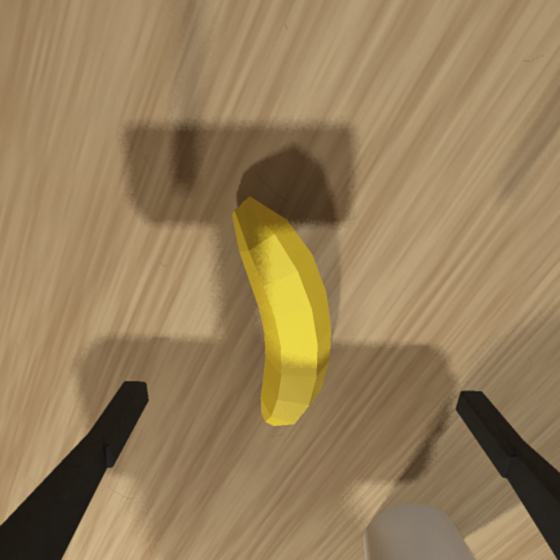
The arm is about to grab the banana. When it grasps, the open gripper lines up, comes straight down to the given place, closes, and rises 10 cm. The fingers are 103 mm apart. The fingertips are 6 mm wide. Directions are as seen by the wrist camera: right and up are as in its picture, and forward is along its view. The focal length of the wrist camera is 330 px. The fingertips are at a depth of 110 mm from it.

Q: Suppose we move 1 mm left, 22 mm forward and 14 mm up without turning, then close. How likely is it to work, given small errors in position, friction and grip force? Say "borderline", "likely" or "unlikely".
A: borderline

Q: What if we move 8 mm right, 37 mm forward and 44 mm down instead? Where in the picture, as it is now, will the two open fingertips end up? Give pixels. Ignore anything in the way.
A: (200, 462) and (431, 468)

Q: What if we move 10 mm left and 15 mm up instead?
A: (117, 347) and (425, 356)

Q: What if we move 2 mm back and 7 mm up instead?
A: (146, 370) and (459, 379)

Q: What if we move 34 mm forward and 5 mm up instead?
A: (179, 354) and (415, 361)
